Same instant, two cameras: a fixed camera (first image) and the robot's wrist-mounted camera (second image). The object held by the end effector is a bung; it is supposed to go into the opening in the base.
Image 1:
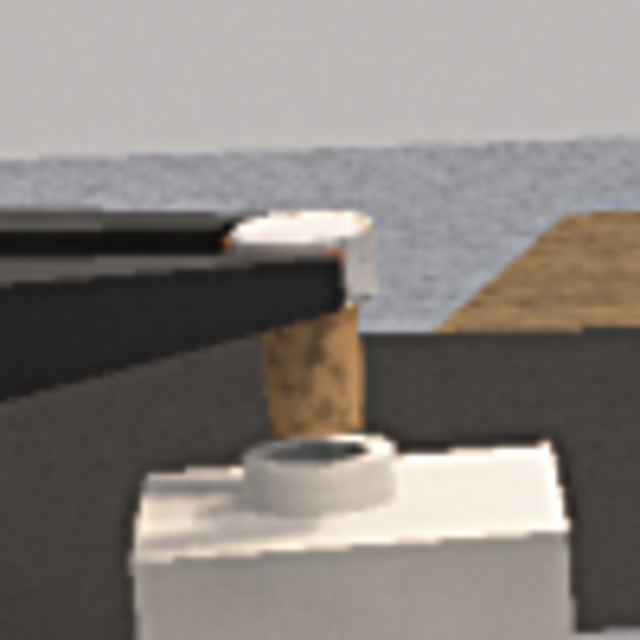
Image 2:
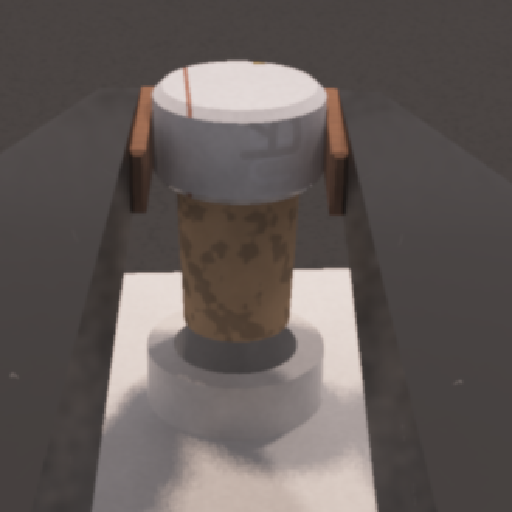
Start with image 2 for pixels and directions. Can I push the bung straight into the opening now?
Yes. It's lined up and straight, so guide it straight in.
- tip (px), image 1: [316, 428]
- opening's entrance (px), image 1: [317, 452]
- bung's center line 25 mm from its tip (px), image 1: [302, 238]
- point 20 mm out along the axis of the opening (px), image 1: [305, 301]
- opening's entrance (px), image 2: [235, 342]
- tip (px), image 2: [236, 316]
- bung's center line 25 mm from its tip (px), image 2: [239, 103]
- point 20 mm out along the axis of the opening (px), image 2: [237, 176]
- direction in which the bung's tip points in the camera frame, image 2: [-0.01, 0.93, 0.36]
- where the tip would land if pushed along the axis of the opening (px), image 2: [236, 341]
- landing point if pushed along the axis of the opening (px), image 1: [318, 452]
